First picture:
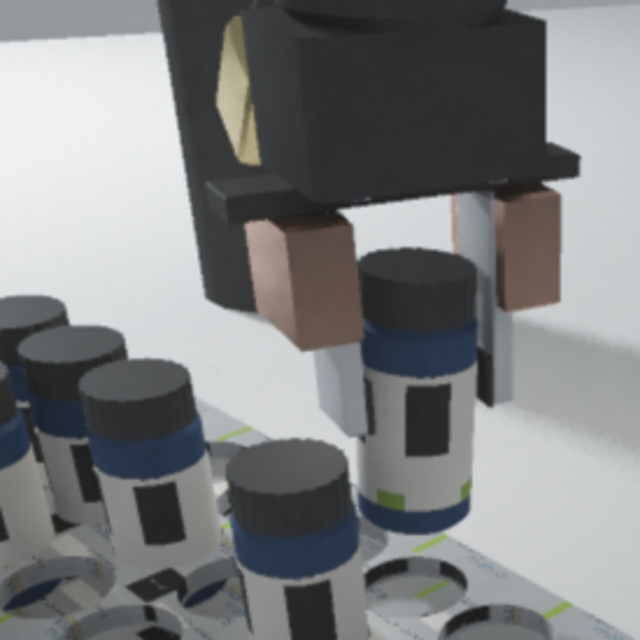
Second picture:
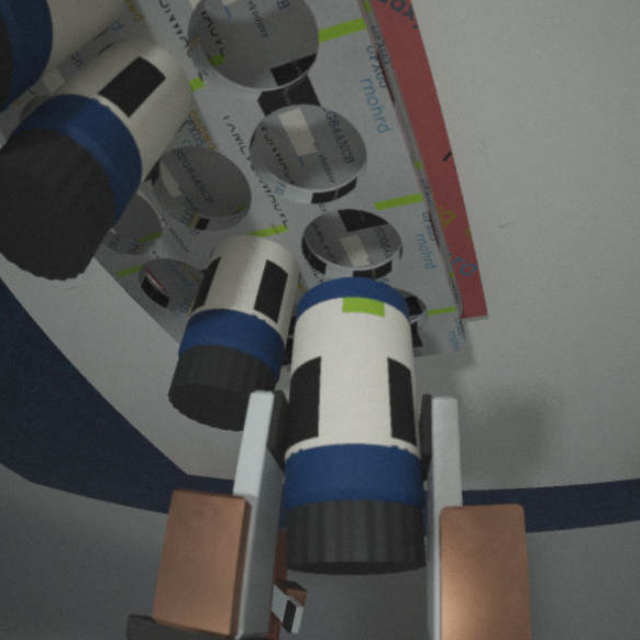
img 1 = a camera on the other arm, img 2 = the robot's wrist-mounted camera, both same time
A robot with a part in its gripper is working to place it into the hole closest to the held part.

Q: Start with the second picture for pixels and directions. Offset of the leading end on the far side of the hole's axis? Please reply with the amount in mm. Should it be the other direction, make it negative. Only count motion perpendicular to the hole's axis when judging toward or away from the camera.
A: -0.3
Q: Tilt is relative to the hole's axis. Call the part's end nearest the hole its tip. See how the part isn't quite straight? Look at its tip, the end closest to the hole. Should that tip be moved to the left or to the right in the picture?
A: Right
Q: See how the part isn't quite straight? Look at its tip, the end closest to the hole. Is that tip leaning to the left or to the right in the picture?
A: Left
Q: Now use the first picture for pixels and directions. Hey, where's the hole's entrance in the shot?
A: x=412, y=586
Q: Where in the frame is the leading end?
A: x=414, y=511
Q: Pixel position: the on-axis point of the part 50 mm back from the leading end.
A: x=416, y=339
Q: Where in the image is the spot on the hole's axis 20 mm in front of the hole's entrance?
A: x=407, y=526
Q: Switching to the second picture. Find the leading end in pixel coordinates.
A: x=352, y=309
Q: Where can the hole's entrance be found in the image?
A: x=351, y=248
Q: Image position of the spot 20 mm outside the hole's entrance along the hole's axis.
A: x=345, y=297
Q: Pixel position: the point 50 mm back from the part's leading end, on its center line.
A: x=353, y=484
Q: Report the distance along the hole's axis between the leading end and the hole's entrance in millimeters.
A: 24.3 mm
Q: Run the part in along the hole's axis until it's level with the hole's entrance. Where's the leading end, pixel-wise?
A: x=359, y=248
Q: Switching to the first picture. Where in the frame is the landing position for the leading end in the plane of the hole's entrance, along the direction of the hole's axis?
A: x=419, y=584
